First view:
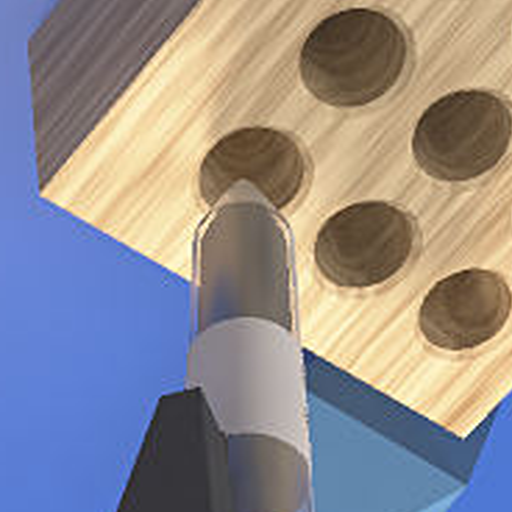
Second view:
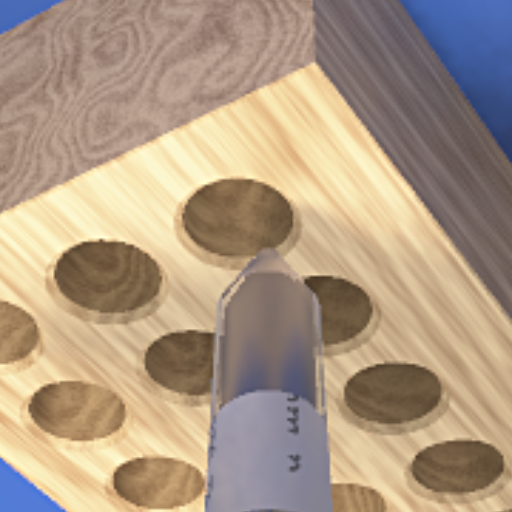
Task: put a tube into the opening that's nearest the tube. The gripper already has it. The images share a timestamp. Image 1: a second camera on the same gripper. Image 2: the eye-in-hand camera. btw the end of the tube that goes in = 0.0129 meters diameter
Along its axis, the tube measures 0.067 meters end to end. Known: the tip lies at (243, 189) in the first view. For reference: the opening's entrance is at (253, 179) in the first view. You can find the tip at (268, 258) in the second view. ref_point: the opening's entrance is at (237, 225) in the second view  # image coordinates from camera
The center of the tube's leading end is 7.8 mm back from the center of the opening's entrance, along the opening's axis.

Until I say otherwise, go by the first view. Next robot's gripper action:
Tilt the tube's rear end 10.8 degrees right, pivoting on its tip. Move the tube 0.0018 m right and 0.0042 m farther from the camera. Then guide it straight in.
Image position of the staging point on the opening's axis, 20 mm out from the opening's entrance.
(284, 262)
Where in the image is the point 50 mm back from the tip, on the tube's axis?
(246, 488)
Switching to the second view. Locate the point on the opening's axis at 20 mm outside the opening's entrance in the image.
(233, 340)
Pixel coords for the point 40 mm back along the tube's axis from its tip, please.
(268, 487)
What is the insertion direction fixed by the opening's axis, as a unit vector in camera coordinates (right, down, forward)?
[0.00, -0.59, 0.81]
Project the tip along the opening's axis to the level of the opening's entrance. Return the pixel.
(268, 216)
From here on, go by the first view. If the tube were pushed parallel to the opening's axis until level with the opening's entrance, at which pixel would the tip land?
(232, 159)
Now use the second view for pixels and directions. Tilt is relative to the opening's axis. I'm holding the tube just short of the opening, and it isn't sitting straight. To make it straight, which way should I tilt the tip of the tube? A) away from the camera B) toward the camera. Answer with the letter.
B
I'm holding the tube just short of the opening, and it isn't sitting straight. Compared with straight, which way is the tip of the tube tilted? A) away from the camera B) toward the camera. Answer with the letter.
A
